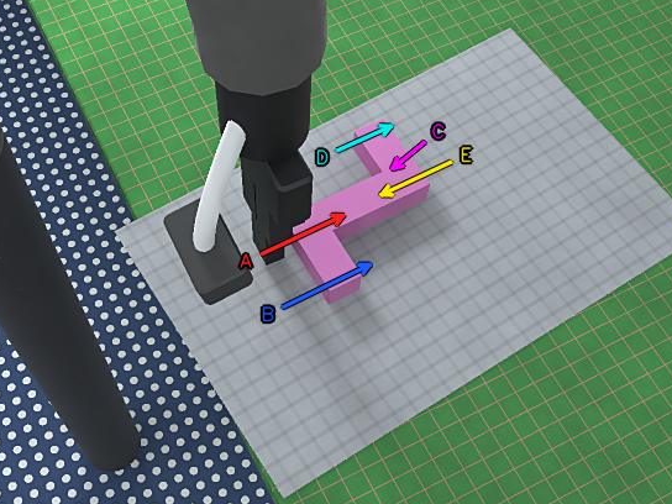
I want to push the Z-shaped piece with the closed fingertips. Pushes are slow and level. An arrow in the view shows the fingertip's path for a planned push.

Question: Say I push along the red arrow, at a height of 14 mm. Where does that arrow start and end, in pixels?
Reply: From (262, 253) to (343, 215)

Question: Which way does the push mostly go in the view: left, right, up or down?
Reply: right

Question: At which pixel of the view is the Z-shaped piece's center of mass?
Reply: (356, 208)

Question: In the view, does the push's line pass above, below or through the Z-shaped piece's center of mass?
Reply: Through it

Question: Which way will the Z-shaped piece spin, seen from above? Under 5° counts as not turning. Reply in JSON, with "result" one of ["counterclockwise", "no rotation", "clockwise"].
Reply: {"result": "no rotation"}
